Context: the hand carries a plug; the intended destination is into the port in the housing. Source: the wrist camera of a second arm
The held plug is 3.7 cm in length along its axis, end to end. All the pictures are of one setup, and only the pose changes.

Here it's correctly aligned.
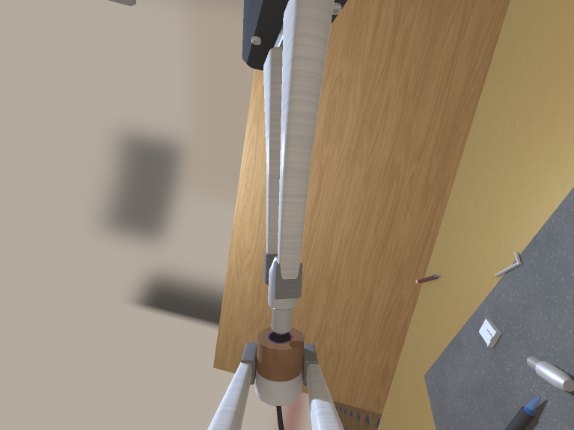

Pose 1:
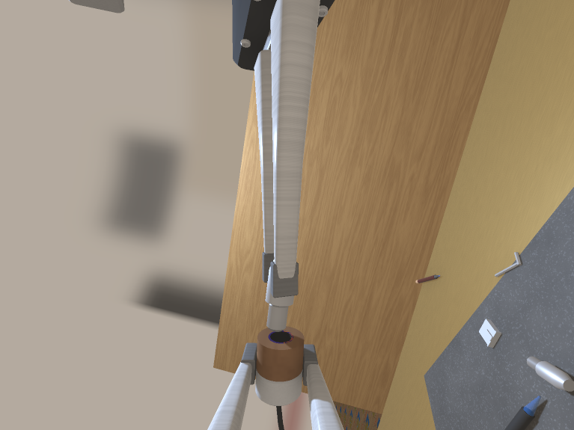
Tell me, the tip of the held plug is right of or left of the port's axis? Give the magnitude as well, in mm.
left, 2.7 mm

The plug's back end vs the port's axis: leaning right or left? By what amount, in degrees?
right, 5 degrees
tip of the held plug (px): [275, 329]
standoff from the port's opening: 2.2 mm

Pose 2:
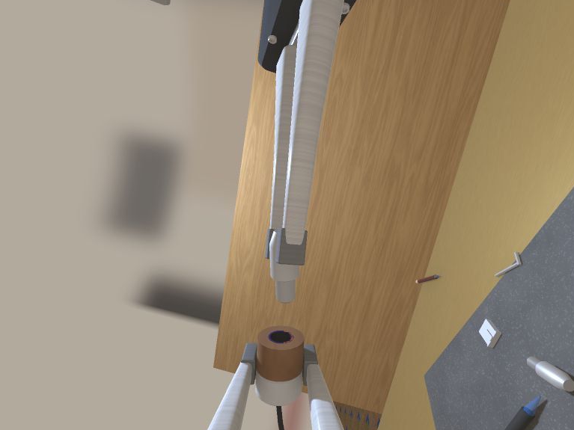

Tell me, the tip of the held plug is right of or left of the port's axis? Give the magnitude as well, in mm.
right, 1.7 mm

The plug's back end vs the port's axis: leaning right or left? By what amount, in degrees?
left, 4 degrees
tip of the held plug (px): [285, 299]
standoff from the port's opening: 17.1 mm

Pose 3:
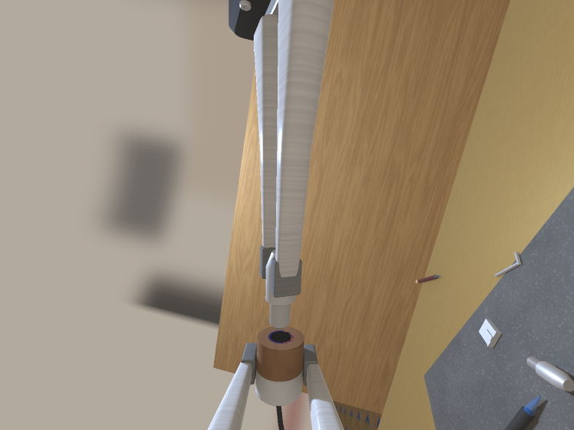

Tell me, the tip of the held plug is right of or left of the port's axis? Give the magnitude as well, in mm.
left, 0.9 mm

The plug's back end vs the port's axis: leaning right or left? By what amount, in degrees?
left, 1 degree
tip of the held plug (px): [279, 325]
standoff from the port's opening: 6.8 mm

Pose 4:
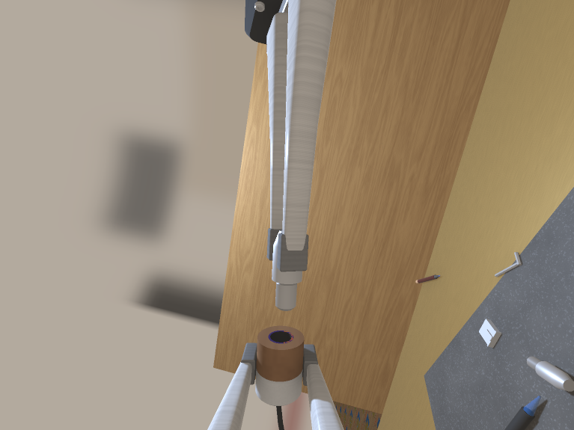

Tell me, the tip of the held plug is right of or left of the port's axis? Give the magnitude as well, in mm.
right, 1.6 mm

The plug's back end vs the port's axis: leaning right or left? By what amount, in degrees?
0 degrees
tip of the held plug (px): [285, 307]
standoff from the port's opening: 16.5 mm

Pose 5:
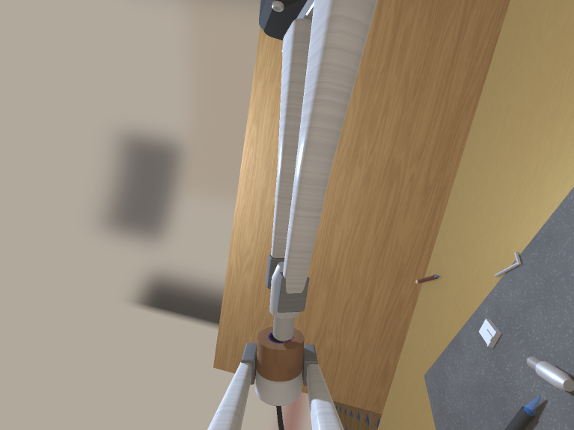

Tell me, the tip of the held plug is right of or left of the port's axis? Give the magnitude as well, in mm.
right, 1.0 mm

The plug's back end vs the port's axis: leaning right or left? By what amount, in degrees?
right, 1 degree
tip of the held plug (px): [282, 336]
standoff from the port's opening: 1.5 mm

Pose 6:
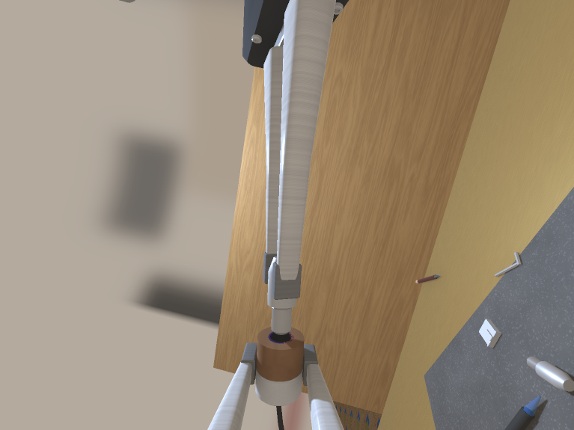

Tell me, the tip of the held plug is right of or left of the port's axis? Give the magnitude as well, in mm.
0.0 mm

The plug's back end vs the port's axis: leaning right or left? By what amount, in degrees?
left, 1 degree
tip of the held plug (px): [281, 331]
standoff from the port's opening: 2.6 mm

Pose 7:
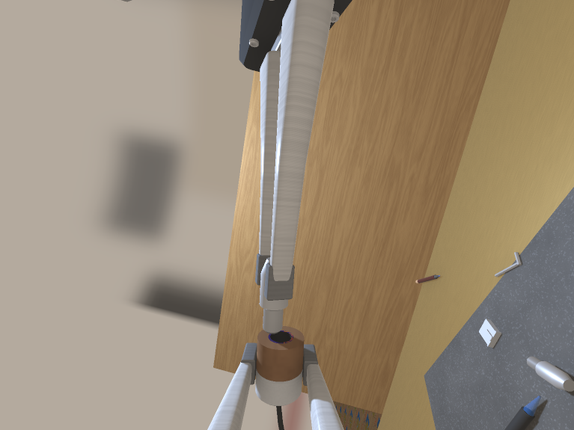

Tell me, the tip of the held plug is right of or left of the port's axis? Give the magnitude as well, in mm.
left, 4.5 mm

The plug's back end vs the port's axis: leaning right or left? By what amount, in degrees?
right, 1 degree
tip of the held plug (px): [272, 330]
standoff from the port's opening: 1.6 mm
